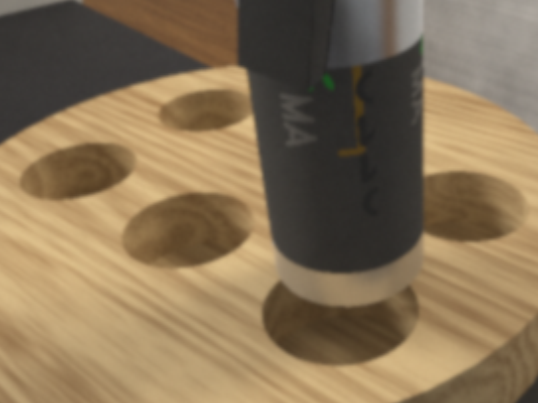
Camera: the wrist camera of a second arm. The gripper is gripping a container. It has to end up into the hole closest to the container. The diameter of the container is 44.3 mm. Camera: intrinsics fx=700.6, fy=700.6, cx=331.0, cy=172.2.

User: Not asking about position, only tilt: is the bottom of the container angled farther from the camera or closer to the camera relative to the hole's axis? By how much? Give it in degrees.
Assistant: farther, 1.4°
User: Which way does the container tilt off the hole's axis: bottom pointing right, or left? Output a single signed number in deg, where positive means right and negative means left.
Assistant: 1.6
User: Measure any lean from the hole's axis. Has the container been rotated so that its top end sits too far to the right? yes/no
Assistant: no
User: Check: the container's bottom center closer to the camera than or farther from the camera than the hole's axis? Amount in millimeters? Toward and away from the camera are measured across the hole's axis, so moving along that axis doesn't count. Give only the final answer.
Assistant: farther, 9 mm
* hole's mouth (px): (340, 307)
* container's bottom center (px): (349, 260)
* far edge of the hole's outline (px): (338, 259)
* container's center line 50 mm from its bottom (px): (338, 111)
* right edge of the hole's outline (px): (418, 303)
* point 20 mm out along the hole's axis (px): (337, 253)
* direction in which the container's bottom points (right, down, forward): [0.07, 0.84, 0.53]
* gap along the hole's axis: 10 mm
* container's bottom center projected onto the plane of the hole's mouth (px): (350, 286)
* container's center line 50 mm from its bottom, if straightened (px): (343, 108)
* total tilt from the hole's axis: 2.2°
